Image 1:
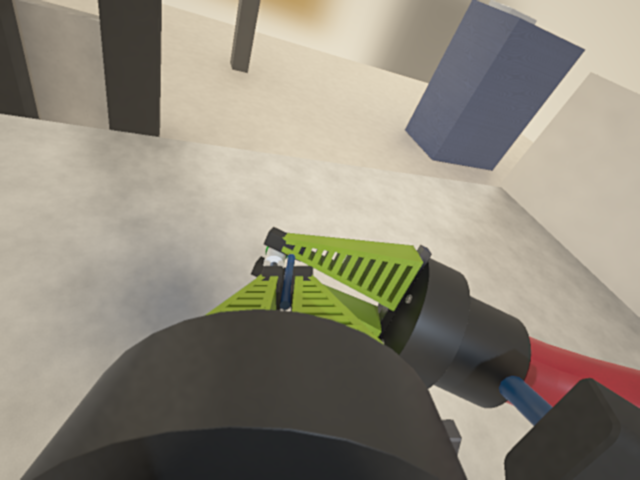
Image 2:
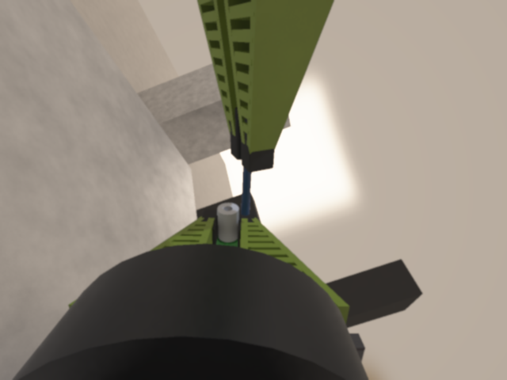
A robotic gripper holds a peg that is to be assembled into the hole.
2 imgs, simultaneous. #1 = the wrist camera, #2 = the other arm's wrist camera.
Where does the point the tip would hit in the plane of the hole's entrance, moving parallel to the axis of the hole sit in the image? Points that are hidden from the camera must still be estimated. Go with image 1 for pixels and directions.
x=291, y=256
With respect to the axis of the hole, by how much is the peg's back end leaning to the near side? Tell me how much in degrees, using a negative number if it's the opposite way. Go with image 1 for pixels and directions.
1
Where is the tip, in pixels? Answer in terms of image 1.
x=291, y=257
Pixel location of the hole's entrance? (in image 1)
x=273, y=265
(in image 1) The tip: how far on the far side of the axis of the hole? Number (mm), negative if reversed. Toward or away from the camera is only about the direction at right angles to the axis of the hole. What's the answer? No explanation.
-7.8
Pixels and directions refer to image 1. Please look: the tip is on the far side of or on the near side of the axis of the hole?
Near side
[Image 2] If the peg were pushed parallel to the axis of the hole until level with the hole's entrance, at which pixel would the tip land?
x=245, y=216
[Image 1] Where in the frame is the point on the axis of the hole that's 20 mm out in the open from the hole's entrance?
x=270, y=280
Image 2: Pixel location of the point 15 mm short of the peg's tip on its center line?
x=246, y=188
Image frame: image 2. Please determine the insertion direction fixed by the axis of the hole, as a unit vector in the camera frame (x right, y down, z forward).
[-0.04, 0.87, 0.50]
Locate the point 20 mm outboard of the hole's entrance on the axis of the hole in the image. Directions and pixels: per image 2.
x=227, y=177
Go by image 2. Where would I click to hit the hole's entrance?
x=228, y=208
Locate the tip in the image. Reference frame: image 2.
x=245, y=213
